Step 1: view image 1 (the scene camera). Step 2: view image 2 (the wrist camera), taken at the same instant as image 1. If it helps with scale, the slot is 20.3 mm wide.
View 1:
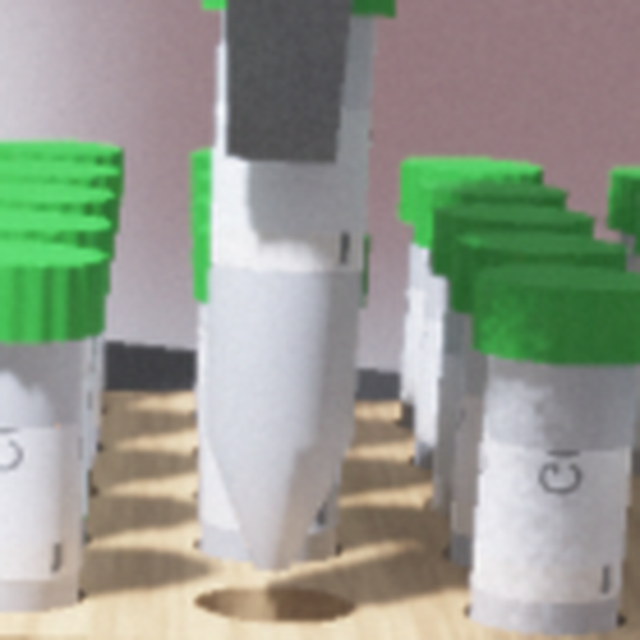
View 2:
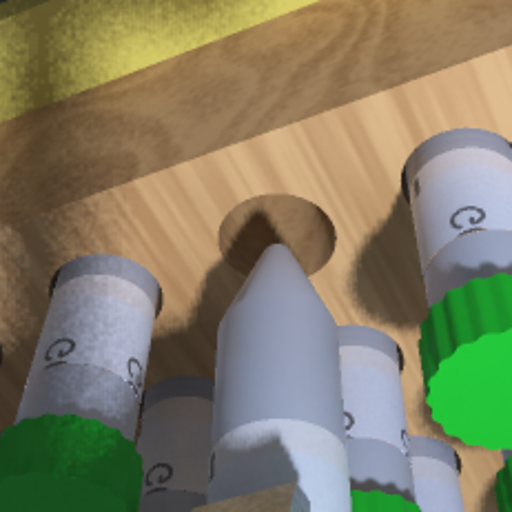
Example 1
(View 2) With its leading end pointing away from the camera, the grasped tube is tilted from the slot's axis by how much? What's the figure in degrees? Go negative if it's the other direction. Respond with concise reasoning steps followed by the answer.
Leading end at (277, 253)
30 mm back along its center line: (278, 416)
If it were straight, that would be at (274, 410)
The difference has a component of 6.2 px away from the camera
At about 4.87 px/mm, that's 6.2 / 4.87 = 1.3 mm
Its back end leans asin(1.3 / 30) = 2° that way, so its leading end points towards the camera
Answer: -2

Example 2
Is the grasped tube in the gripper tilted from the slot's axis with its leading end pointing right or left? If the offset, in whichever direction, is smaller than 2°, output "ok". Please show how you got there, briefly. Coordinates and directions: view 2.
Leading end at (277, 253)
30 mm back along its center line: (278, 416)
If it were straight, that would be at (274, 410)
The difference has a component of 4.0 px right
At about 7.27 px/mm, that's 4.0 / 7.27 = 0.6 mm
Its back end leans asin(0.6 / 30) = 1° that way, so its leading end points left
Answer: ok
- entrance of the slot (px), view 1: (275, 604)
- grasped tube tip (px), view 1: (272, 568)
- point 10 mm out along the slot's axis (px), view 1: (279, 524)
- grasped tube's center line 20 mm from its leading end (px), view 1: (280, 404)
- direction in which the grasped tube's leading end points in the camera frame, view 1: [-0.04, 0.96, 0.29]
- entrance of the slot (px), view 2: (277, 239)
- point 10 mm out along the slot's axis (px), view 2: (276, 283)
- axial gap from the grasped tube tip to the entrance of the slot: 4.7 mm
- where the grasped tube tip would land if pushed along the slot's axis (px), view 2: (277, 233)
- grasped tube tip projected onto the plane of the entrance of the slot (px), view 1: (270, 606)

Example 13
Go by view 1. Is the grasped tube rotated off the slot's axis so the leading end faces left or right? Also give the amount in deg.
0°
